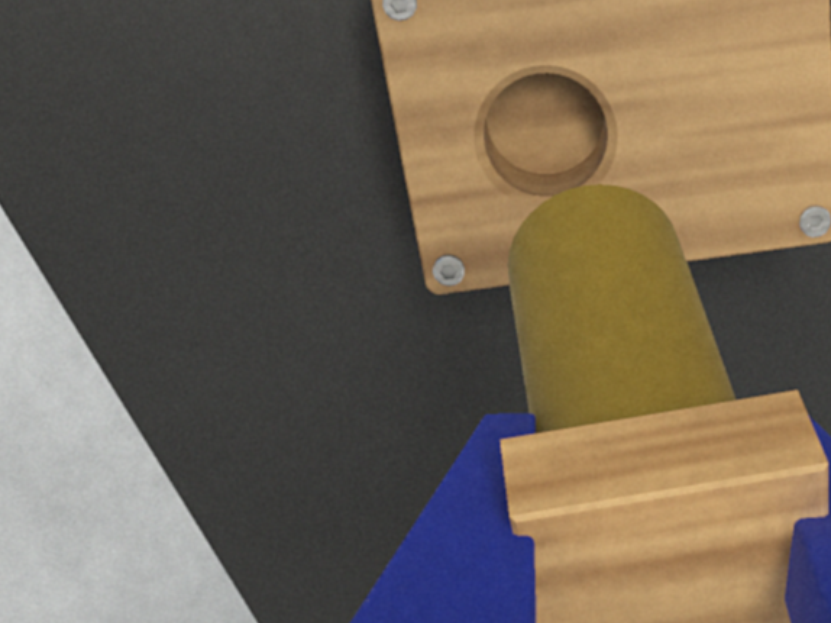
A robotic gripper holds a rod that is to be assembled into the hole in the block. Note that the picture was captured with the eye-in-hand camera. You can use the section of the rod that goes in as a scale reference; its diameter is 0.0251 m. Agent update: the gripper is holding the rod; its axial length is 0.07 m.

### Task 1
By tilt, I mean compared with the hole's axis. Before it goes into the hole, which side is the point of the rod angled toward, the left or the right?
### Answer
It's angled toward the left.
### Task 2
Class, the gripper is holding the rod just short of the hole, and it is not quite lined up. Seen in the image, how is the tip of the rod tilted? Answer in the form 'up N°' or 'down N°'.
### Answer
up 11°
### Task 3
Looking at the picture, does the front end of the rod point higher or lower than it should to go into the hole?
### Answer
higher
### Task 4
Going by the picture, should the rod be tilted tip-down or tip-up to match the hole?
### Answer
tip-down
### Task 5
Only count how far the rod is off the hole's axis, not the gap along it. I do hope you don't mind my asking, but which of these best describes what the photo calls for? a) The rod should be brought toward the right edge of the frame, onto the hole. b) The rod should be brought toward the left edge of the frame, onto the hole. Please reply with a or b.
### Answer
b
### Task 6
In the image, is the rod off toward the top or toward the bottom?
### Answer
Top
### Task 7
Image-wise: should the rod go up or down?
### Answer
Down
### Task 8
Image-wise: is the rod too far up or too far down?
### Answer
Too far up
